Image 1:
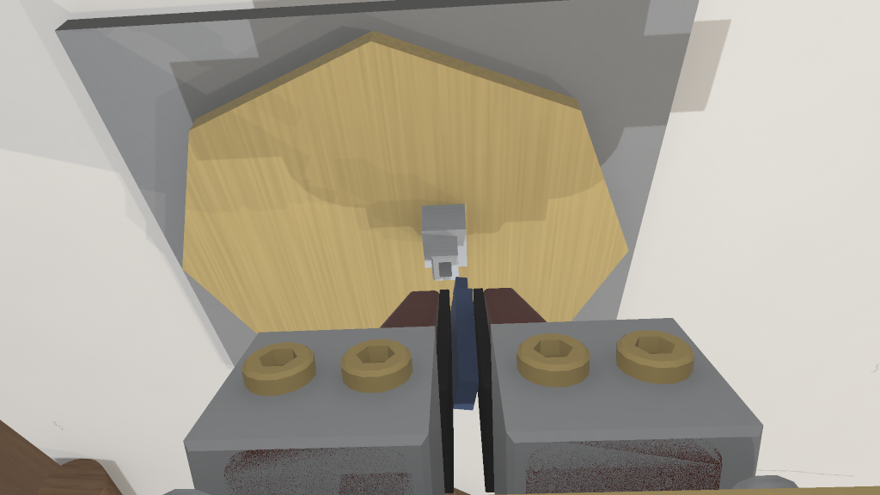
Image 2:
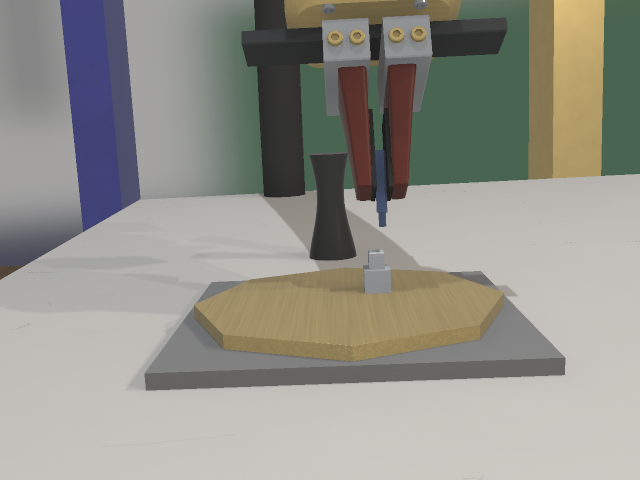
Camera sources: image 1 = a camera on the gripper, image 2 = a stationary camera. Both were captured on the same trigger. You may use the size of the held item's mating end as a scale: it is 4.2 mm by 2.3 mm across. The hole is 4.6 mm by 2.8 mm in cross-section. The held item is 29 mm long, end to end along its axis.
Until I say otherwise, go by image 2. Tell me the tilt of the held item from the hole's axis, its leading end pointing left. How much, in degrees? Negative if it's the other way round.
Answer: 0

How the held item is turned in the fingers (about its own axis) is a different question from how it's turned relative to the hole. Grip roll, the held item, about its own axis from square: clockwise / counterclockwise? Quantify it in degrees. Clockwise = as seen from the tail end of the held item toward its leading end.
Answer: clockwise, 10°

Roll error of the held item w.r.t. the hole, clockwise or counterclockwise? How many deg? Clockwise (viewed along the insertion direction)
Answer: clockwise, 10°

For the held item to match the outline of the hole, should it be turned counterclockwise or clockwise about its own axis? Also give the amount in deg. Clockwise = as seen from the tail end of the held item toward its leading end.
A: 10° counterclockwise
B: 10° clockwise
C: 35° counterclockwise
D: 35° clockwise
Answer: A

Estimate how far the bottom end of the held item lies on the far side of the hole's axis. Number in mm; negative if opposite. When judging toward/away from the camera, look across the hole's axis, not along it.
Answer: 4

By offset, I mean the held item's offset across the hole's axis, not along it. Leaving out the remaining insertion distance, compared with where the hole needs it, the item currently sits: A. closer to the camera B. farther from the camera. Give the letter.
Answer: B

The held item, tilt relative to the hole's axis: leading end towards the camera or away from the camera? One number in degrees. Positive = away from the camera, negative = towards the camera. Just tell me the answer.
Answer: -10

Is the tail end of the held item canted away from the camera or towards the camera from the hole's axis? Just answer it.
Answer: away
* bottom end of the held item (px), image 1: (460, 285)
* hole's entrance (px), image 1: (445, 269)
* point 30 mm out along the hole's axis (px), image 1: (447, 391)
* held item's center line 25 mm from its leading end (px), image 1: (465, 378)
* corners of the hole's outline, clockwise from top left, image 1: (438, 262), (451, 261), (452, 276), (439, 277)
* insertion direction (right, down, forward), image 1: [0.00, -0.69, 0.72]
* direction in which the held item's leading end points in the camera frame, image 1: [0.00, -0.55, 0.83]
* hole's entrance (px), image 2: (375, 250)
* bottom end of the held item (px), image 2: (382, 226)
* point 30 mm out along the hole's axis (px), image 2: (373, 170)
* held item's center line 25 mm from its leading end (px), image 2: (380, 160)
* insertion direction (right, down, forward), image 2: [0.05, 0.98, 0.17]
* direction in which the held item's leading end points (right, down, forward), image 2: [0.03, 1.00, 0.00]
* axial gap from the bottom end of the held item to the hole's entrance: 8 mm
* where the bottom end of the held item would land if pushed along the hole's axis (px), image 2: (383, 248)
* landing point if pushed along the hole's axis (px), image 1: (458, 255)
